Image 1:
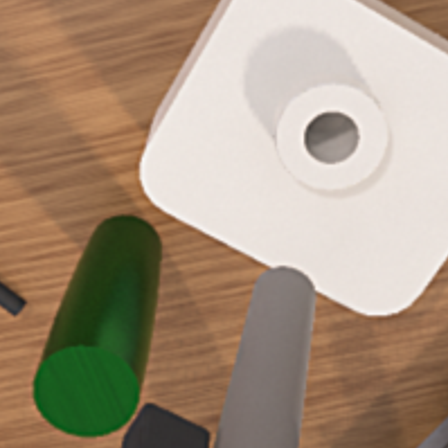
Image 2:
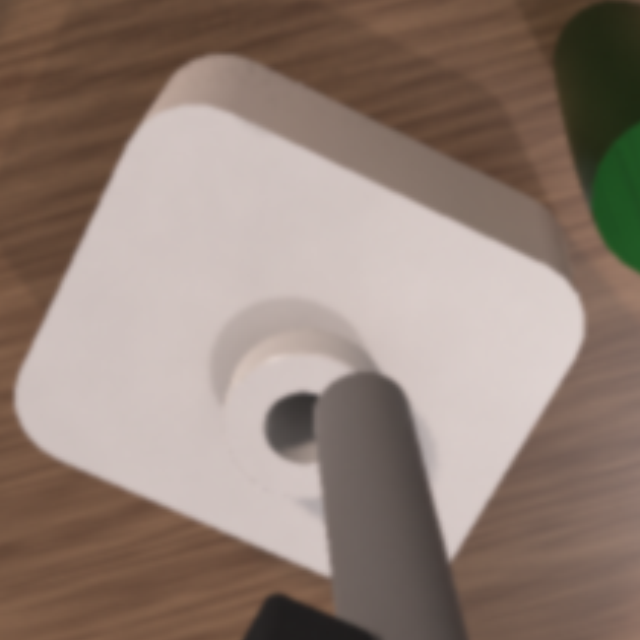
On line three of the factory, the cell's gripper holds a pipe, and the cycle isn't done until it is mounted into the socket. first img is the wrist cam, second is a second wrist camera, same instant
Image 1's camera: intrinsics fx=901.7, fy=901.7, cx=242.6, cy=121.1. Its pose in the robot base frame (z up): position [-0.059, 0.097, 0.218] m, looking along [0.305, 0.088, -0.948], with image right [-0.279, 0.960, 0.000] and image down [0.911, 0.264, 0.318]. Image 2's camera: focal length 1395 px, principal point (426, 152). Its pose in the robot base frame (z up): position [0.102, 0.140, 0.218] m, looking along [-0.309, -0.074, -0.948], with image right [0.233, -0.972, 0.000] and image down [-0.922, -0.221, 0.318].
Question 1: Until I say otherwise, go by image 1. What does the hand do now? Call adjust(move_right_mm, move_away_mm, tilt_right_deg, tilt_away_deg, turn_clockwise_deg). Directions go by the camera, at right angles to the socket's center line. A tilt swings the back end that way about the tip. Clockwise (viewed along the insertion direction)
adjust(14.4, -17.3, 7, 2, 0)
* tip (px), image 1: (284, 294)
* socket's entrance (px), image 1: (331, 137)
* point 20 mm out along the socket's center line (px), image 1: (341, 172)
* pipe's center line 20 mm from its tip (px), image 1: (273, 353)
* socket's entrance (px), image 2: (304, 428)
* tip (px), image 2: (362, 415)
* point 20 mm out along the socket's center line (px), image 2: (291, 504)
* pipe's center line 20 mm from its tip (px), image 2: (379, 508)
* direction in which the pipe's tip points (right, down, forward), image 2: [-0.13, -0.32, 0.94]
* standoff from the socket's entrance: 3.21 cm
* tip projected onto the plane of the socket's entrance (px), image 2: (372, 303)
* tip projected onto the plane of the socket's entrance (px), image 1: (278, 221)
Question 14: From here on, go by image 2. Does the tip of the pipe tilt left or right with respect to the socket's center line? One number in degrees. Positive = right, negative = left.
-7.7
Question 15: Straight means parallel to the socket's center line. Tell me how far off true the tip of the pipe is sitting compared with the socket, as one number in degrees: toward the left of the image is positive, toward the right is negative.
7.7°
